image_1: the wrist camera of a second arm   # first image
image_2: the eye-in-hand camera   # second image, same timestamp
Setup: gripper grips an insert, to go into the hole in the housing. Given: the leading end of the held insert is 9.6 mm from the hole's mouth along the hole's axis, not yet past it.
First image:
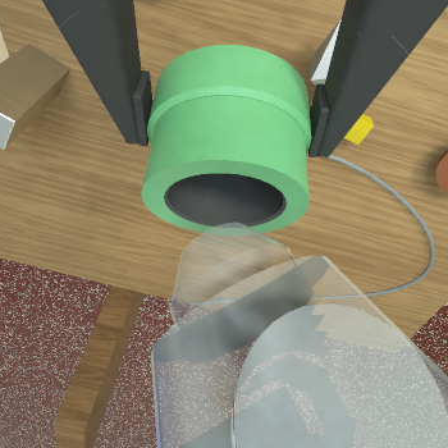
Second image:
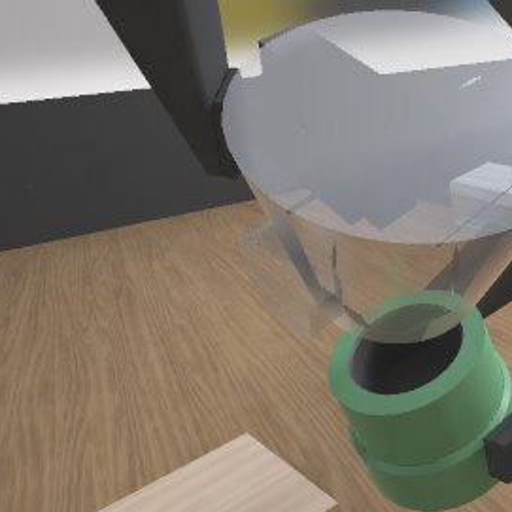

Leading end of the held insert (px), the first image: (214, 243)
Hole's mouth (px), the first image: (225, 203)
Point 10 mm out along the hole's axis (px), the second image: (389, 311)
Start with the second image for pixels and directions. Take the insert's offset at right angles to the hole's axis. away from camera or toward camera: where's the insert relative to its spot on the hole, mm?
away from camera, 2.4 mm
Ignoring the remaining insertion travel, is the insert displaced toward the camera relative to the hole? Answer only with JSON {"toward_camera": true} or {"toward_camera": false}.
{"toward_camera": false}
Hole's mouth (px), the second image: (404, 345)
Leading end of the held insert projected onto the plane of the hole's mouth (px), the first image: (217, 199)
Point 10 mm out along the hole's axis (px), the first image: (222, 249)
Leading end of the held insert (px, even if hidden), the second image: (391, 304)
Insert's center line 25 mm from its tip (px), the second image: (398, 227)
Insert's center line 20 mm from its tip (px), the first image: (260, 342)
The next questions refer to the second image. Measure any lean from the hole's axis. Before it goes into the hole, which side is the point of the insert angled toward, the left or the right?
It's angled toward the left.
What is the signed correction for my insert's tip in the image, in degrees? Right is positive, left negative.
15°
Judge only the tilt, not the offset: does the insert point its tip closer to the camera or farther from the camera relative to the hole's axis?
Farther
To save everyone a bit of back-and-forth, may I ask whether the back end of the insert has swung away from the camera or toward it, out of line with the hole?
Toward
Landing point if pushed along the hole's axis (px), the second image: (406, 337)
